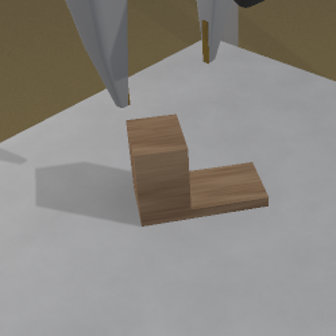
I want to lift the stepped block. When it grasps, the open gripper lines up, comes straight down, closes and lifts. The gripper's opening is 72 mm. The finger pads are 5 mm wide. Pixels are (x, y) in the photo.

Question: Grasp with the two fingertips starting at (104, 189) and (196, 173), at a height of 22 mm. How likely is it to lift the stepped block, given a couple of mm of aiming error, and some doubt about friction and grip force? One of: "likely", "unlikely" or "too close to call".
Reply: likely
